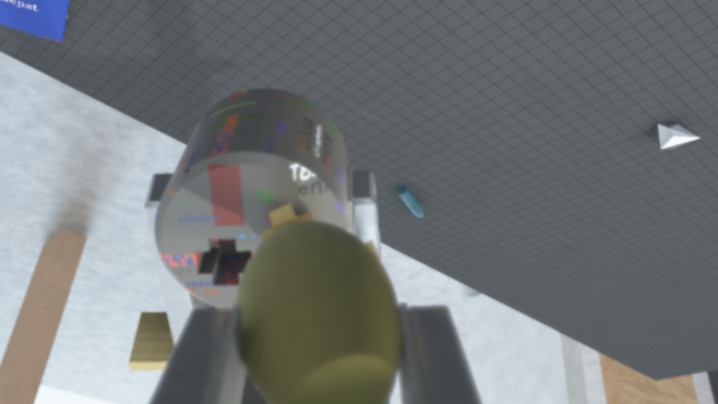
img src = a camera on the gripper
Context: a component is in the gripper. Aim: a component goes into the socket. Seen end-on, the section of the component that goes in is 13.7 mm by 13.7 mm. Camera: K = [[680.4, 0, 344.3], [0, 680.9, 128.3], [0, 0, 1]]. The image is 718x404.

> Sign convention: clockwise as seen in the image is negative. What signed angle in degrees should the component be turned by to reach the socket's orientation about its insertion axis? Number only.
-19.0
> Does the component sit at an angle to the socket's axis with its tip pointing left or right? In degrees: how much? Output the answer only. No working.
5.6 deg left
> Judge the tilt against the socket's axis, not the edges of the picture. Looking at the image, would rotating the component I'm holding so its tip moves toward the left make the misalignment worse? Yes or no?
Yes
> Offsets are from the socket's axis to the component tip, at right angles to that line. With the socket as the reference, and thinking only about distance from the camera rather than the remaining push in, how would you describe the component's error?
Closer to the camera than the target
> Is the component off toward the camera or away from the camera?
toward the camera
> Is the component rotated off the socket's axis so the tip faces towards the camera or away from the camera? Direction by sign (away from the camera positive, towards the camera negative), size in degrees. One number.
19.3
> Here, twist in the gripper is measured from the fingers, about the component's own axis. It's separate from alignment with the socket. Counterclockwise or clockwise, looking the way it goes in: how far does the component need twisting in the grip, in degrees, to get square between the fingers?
clockwise, 20.6 degrees
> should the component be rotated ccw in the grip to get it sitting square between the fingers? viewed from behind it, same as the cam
no
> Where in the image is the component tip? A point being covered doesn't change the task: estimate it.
(289, 231)
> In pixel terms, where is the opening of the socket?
(224, 262)
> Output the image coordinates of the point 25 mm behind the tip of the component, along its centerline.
(299, 261)
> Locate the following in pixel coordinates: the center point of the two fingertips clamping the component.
(321, 336)
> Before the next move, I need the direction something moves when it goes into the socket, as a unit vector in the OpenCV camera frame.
[0.00, -0.42, 0.91]
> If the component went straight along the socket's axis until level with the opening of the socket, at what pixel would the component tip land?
(290, 226)
